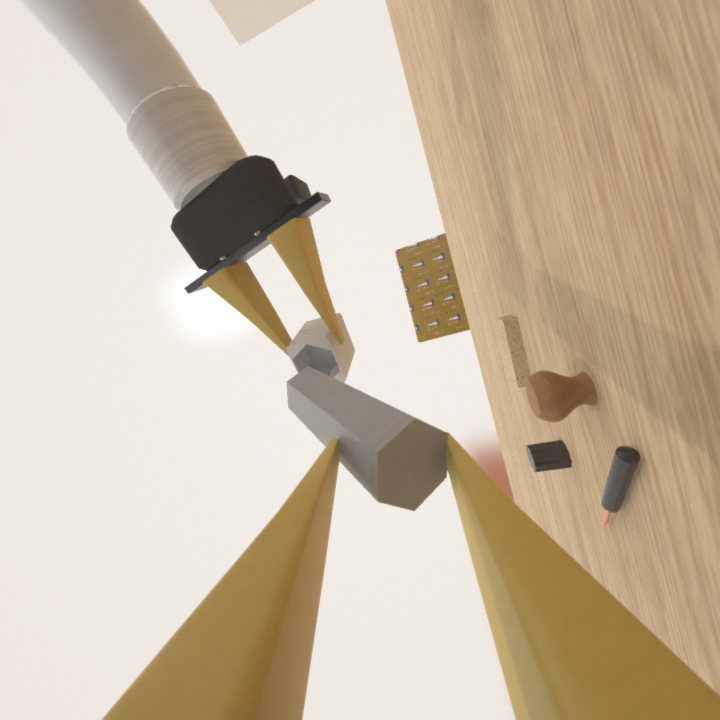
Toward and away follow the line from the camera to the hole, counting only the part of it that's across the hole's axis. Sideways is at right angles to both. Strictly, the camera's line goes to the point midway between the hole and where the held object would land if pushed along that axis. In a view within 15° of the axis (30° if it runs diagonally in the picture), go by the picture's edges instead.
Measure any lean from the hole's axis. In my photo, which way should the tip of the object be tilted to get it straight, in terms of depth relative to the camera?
Toward the camera

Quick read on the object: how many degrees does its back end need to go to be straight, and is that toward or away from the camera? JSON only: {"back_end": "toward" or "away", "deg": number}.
{"back_end": "away", "deg": 37}

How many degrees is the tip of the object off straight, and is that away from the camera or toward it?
37°, away from the camera

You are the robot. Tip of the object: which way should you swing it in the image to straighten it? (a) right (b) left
a

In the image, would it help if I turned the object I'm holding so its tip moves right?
Yes

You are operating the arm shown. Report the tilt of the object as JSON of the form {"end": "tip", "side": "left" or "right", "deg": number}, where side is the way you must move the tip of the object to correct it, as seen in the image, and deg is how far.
{"end": "tip", "side": "right", "deg": 22}

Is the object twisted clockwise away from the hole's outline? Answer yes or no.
Yes

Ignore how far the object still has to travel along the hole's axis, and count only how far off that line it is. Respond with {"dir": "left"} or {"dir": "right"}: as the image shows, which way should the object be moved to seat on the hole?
{"dir": "left"}
